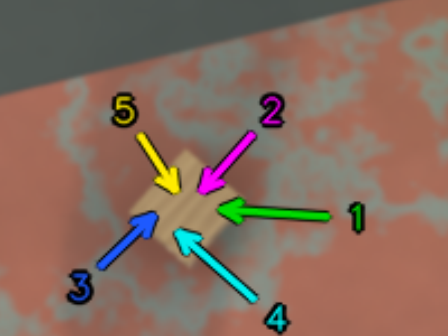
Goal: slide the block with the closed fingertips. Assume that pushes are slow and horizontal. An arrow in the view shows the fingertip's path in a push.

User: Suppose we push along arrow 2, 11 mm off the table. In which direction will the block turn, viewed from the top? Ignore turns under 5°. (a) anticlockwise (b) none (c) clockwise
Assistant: b
